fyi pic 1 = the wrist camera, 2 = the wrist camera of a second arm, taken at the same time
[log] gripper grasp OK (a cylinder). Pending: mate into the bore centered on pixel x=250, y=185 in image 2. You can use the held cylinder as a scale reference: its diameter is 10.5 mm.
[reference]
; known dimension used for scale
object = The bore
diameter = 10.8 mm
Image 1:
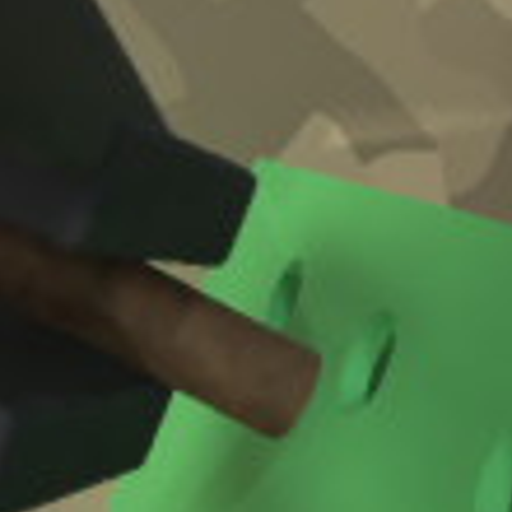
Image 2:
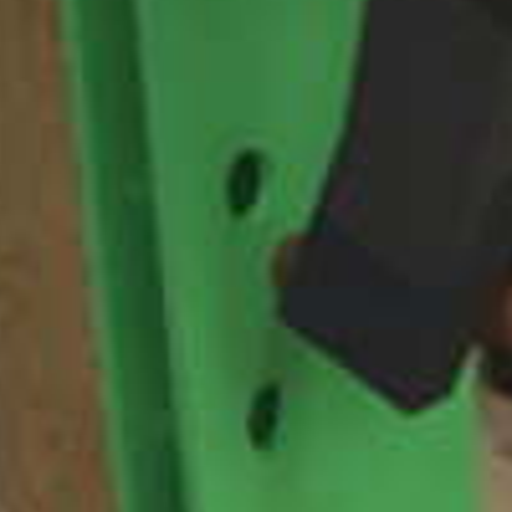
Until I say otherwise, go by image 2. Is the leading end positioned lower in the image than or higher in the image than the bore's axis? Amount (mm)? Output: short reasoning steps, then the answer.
Leading end at (296, 266), bore at (250, 185)
Gap along the axis ≈ 0.7 mm
Pushed straight in, it lands at (293, 265)
Its miss has a component of 74.4 px down in the image
Scale that way ≈ 6.92 px/mm
Offset = 74.4 / 6.92 = 10.8 mm
So: lower, 10.8 mm
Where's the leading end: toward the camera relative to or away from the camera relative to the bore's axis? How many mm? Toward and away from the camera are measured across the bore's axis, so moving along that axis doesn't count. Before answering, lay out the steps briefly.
Image 2: leading end at (296, 266), bore at (250, 185)
Image 1: leading end at (293, 395), bore at (366, 362)
Let g be the gap along the axis, d the offset away from image 2's camera, and s the offset downward in image 2
s ≈ 10.7 mm
In image 2 it looks 8.0 mm out along the axis: 0.75 g + 0.67 d - 0.01 s = 8.0
In image 1 it looks 6.2 mm across the axis (down is positive): 0.91 d - 0.4 s = 6.2
Solving: g = 0.5 mm, d = 11.5 mm
So: away, 11.5 mm
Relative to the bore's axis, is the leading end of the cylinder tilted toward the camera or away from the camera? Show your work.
Leading end at (296, 266)
30 mm back along its center line: (446, 295)
If it were straight, that would be at (460, 288)
The difference has a component of 12.1 px toward the camera
At about 4.32 px/mm, that's 12.1 / 4.32 = 2.8 mm
Its tail end leans asin(2.8 / 30) = 5° that way, so its leading end points away from the camera
So: away
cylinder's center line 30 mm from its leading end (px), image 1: (44, 265)
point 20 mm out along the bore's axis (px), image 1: (175, 285)
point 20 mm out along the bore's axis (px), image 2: (359, 197)
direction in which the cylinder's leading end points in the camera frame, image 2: [-0.77, -0.26, 0.58]
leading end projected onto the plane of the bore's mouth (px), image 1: (299, 397)
